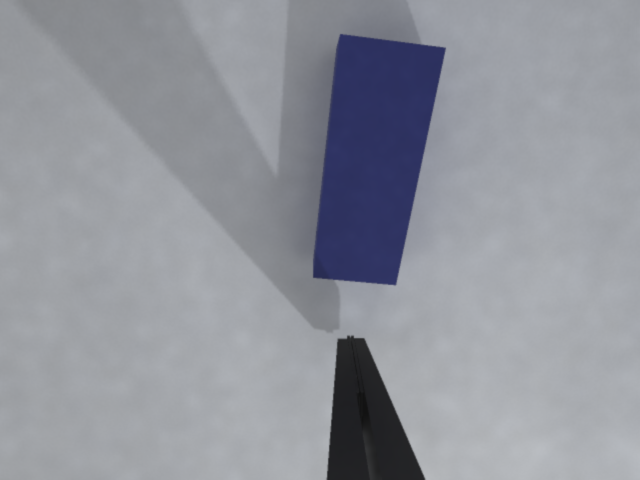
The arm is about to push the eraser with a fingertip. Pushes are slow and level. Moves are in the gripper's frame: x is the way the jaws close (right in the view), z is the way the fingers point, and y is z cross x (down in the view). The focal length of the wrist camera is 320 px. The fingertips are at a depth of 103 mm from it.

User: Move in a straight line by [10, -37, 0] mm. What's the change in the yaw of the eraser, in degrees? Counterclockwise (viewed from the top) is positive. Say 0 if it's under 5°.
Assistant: 10

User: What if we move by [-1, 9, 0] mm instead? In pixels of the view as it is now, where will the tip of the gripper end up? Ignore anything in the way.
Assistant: [347, 375]

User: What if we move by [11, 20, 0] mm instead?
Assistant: [380, 401]

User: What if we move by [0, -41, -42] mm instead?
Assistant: [380, 318]

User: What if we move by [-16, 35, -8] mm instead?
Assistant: [301, 458]
